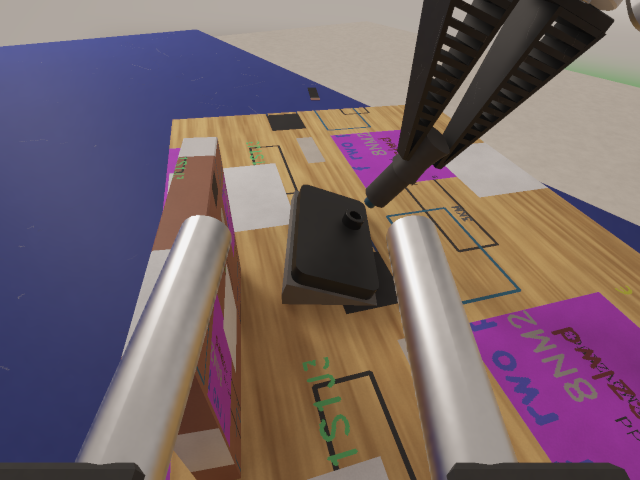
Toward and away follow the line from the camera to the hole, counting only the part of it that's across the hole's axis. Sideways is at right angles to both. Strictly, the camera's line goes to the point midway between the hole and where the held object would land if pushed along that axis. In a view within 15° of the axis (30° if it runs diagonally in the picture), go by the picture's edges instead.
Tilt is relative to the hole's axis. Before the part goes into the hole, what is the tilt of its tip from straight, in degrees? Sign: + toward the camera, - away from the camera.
-5°

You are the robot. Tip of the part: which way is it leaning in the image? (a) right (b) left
b

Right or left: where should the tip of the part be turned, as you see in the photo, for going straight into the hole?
right

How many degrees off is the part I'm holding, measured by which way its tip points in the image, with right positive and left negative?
-15°

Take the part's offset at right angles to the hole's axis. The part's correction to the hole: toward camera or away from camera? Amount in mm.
Toward camera, 2.8 mm.

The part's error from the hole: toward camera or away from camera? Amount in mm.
Away from camera, 2.8 mm.

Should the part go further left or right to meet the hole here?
left

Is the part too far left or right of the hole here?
right
